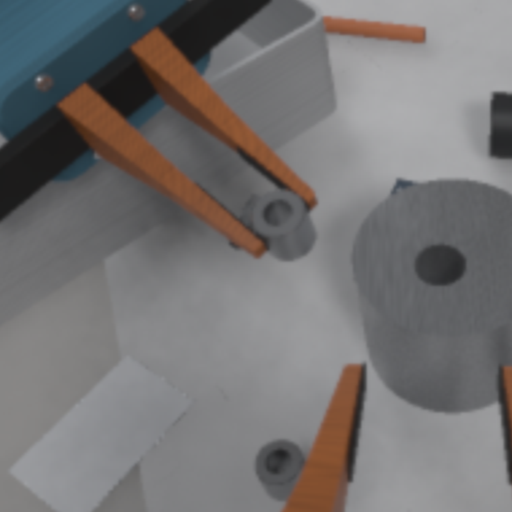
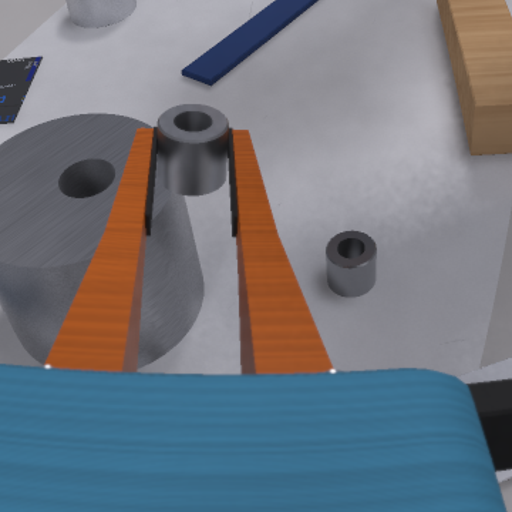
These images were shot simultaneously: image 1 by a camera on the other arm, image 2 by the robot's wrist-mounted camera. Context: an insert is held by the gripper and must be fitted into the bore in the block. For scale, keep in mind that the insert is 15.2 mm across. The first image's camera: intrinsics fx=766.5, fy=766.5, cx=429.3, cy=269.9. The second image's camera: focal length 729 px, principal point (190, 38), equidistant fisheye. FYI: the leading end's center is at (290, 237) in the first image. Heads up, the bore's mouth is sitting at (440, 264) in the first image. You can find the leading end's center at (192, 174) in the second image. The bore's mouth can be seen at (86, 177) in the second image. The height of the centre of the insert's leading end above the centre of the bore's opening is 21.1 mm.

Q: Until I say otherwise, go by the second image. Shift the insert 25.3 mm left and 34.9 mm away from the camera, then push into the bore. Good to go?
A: No. Tilt the insert's rear end 11° left and 2° towards the camera, pivoting on its leading end. Then make that move, and slide it straight in.
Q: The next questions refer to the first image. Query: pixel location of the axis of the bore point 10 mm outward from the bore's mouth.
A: (439, 244)
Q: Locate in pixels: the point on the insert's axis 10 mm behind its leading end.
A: (281, 220)
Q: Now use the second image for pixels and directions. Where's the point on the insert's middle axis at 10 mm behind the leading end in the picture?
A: (192, 137)
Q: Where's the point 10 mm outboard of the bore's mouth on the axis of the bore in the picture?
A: (77, 150)
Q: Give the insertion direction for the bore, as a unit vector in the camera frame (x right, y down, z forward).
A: [0.16, 0.85, 0.50]
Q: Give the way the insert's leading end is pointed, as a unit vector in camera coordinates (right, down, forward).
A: [-0.01, 0.90, 0.44]
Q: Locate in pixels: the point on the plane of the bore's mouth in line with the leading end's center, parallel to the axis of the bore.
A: (206, 239)
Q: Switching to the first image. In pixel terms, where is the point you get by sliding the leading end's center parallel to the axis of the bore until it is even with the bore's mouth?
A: (302, 280)
